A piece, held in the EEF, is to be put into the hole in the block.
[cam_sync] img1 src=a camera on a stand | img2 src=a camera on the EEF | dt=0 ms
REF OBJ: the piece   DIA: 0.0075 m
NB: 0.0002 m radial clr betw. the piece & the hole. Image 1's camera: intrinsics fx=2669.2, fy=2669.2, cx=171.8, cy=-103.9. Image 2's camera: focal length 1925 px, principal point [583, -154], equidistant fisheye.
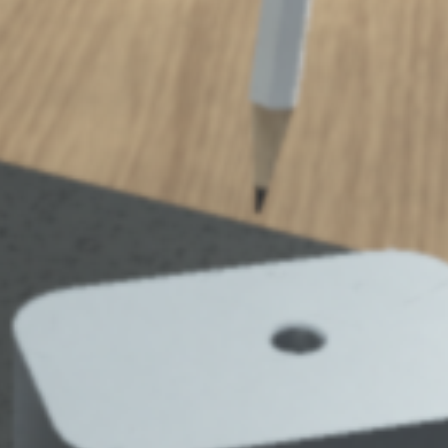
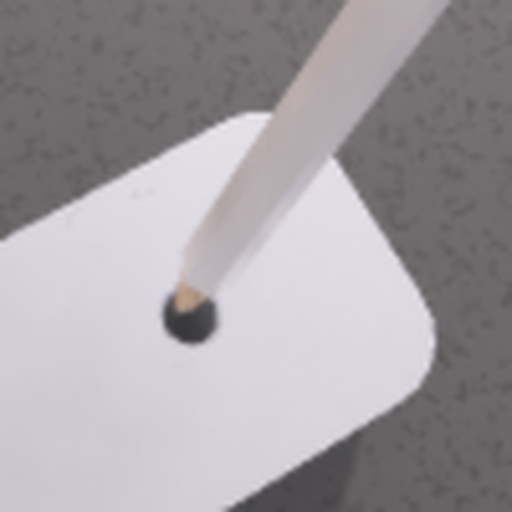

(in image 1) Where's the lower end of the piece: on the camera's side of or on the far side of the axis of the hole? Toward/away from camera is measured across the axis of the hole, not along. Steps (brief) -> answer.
Image 1: bottom at [257, 213], hole at [297, 337]
Image 2: bottom at [175, 313], hole at [191, 316]
Let g be the gap along the axis, d the offset away from image 1's camera, and s the offset to the right in image 1
s ≈ -6.5 mm
In image 1 it looks 17.7 mm out along the axis: 0.86 g + 0.51 d = 17.7
In image 2 it looks -1.8 mm across the axis (right is positive): -0.79 d + 0.61 s = -1.8
Solving: g = 22.2 mm, d = -2.7 mm
Answer: Camera's side

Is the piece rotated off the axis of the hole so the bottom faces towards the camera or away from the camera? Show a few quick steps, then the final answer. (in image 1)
If it were straight, the piece would be seen about 62° from end-on
It's seen about 68° from end-on
Its tail end leans 68 - 62 = 6° away from the camera, so its bottom points towards the camera
Answer: Towards

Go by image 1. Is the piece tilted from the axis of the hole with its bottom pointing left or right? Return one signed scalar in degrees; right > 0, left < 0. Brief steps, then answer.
Bottom at [257, 213]
30 mm back along its center line: [284, 18]
If it were straight, that would be at [264, 25]
The difference has a component of 19.4 px right
At about 7.03 px/mm, that's 19.4 / 7.03 = 2.8 mm
Its tail end leans asin(2.8 / 30) = 5° that way, so its bottom points left
Answer: -5

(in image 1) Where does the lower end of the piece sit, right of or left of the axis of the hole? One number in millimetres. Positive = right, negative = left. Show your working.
Bottom at [257, 213], hole at [297, 337]
Gap along the axis ≈ 22.3 mm
Pushed straight in, it lands at [253, 345]
Its miss has a component of 43.6 px left
Scale that way ≈ 6.7 px/mm
Offset = 43.6 / 6.7 = 6.5 mm
Answer: -6.5
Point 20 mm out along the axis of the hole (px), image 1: [302, 219]
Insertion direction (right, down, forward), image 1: [-0.02, 0.93, 0.37]
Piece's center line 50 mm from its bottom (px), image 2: [278, 169]
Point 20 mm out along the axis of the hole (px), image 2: [215, 287]
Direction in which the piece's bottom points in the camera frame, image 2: [-0.40, 0.52, 0.76]
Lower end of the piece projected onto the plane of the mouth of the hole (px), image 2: [151, 343]
